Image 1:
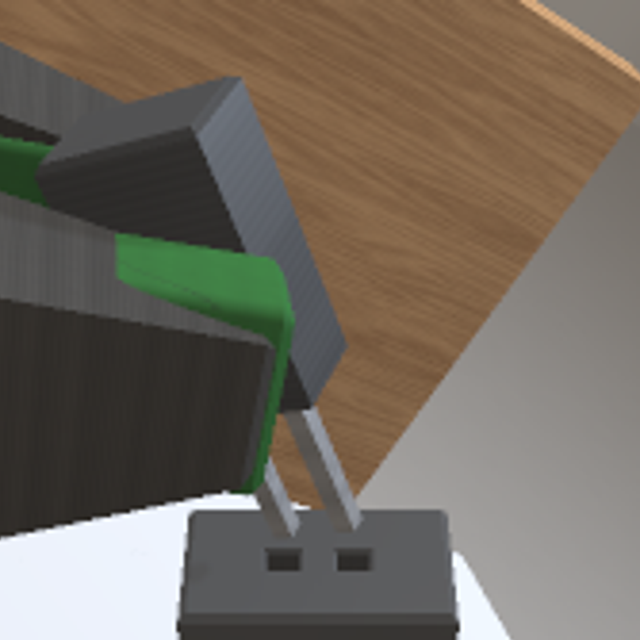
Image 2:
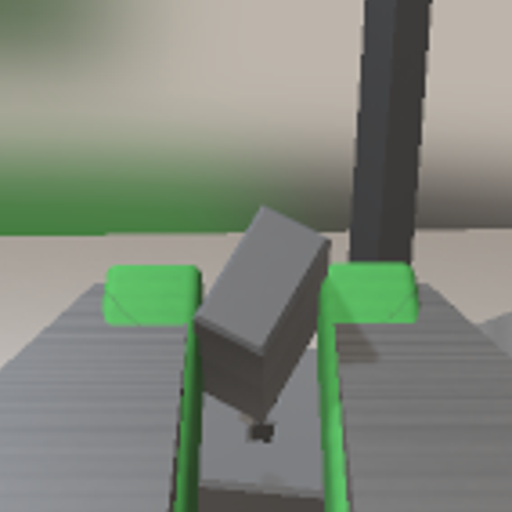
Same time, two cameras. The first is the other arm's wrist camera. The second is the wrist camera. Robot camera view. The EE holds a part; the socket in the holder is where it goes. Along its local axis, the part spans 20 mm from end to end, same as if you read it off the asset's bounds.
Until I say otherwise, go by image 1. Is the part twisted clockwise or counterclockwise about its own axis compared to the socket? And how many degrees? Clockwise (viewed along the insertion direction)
Clockwise, 22.5 degrees
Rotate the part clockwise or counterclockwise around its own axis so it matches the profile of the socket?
Counterclockwise
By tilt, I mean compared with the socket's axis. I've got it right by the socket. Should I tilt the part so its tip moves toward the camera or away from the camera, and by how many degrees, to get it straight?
Tip toward the camera, 1.8°
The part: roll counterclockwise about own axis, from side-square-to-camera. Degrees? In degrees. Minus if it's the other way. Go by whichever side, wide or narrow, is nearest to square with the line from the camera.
-35.7
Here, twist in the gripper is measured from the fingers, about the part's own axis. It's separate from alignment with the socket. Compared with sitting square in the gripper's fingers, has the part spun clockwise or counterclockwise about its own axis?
Clockwise
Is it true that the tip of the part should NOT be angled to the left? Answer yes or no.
no
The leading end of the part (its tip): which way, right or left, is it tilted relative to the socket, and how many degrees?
Right, 21.3°
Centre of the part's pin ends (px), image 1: (318, 528)
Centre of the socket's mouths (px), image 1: (318, 559)
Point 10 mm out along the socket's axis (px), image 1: (318, 366)
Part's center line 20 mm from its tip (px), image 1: (135, 125)
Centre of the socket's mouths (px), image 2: (264, 411)
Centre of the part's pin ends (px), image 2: (262, 395)
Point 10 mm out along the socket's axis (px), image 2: (266, 311)
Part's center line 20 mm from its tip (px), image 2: (262, 278)
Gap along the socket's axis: 1.6 mm
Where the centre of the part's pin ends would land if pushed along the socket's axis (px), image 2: (262, 411)
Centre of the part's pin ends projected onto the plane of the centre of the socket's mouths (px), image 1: (318, 557)
